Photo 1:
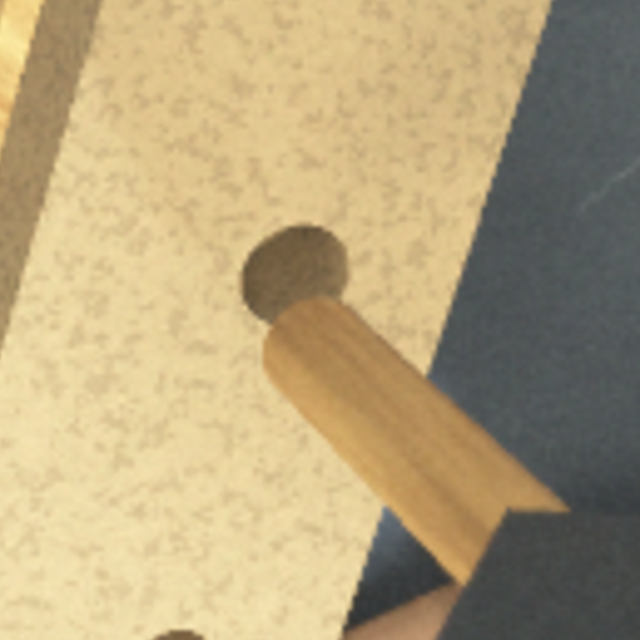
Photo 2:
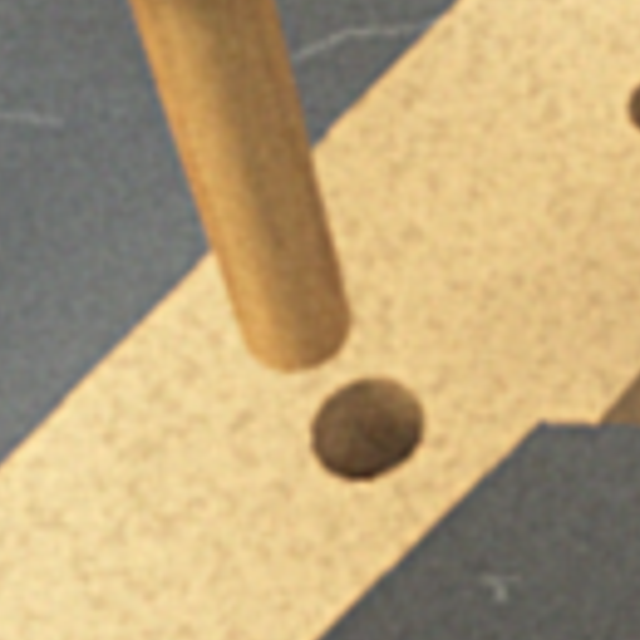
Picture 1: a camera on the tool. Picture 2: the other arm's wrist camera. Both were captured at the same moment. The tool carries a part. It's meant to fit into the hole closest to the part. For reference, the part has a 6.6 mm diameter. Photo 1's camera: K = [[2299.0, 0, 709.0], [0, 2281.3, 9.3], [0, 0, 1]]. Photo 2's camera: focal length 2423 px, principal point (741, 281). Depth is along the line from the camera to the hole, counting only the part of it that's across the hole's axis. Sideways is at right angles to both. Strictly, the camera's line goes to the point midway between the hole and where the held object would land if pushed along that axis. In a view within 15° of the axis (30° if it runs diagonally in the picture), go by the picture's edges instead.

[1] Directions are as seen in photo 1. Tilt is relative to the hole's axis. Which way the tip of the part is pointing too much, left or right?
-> It points too much to the left.
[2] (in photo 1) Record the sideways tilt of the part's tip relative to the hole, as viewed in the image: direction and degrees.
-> Left, 7°
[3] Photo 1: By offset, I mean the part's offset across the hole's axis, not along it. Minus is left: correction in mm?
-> 1.6 mm
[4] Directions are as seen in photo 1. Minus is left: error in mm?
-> -1.6 mm
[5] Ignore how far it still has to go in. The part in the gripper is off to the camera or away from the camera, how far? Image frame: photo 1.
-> To the camera, 1.5 mm.
